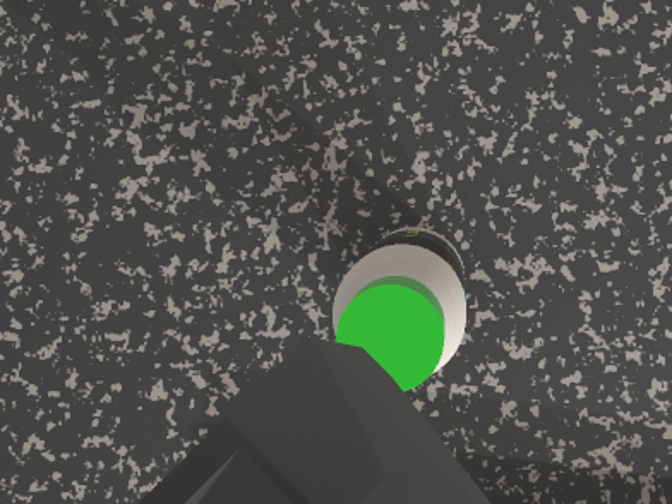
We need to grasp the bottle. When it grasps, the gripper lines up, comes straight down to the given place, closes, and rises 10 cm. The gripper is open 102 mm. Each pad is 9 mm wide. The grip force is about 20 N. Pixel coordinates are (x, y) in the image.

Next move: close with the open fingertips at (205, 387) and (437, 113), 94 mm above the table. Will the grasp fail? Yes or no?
Yes
